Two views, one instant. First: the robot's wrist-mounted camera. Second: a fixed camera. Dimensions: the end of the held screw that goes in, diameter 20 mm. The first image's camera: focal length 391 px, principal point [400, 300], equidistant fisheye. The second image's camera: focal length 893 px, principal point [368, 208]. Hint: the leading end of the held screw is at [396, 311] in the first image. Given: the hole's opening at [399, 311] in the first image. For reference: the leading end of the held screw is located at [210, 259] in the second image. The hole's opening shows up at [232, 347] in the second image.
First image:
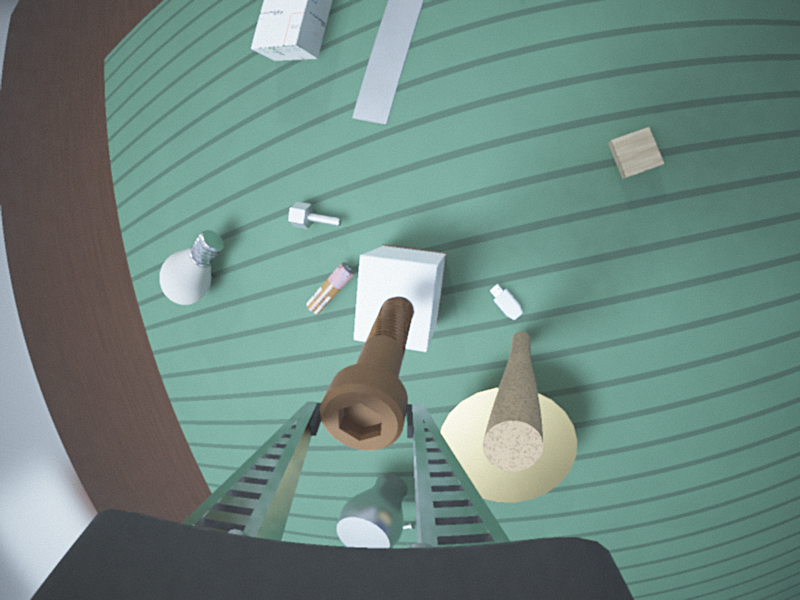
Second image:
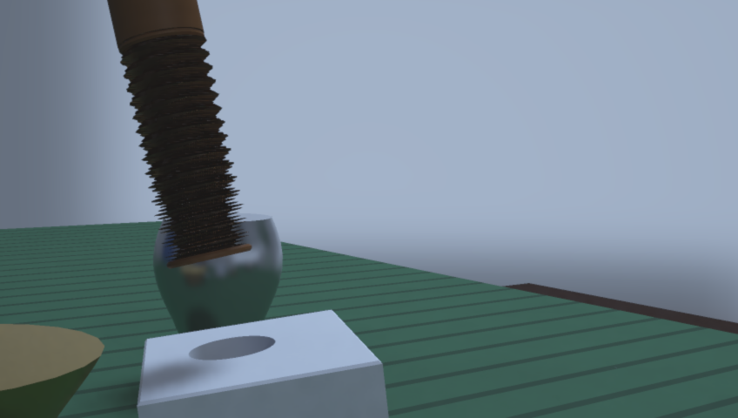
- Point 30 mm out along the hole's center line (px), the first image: [388, 324]
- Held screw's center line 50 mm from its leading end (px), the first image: [382, 354]
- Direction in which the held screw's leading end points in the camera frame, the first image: [0.12, -0.37, 0.92]
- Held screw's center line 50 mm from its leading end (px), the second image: [161, 42]
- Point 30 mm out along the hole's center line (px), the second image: [215, 220]
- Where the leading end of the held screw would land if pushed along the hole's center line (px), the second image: [223, 355]
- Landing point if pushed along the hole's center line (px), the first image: [403, 302]
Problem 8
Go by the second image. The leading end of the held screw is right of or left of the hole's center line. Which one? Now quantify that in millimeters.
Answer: Left, 2.2 mm
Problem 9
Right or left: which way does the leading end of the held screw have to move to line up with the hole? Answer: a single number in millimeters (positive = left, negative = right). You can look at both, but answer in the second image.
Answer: -2.2
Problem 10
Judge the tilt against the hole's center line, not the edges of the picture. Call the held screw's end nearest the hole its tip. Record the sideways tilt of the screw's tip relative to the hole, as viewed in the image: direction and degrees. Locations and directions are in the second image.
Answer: Right, 5°
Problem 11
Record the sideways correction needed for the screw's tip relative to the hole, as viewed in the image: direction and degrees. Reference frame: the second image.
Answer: Left, 5°
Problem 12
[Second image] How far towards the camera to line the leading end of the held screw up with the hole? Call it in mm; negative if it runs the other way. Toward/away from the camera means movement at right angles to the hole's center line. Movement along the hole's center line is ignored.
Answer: -6.1
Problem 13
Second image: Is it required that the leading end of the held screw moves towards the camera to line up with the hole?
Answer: No
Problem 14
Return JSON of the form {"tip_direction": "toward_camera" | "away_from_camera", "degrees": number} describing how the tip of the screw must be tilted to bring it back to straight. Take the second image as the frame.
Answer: {"tip_direction": "away_from_camera", "degrees": 8}
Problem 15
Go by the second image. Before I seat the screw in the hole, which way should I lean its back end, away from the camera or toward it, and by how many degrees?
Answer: Toward the camera, by 8 degrees.
